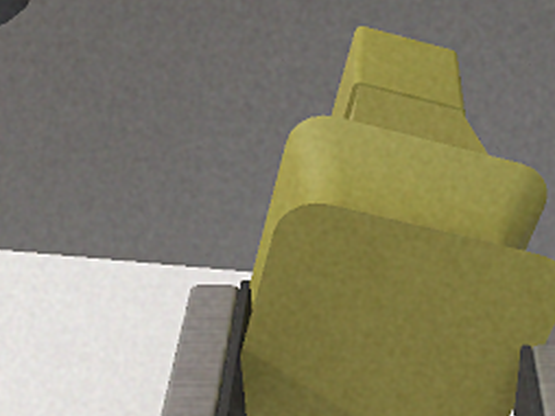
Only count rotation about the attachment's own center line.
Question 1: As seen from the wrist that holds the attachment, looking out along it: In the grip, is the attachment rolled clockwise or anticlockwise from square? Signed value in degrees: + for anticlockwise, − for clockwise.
-15.8
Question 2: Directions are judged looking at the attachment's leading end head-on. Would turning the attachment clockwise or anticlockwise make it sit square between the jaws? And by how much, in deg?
15.8° clockwise
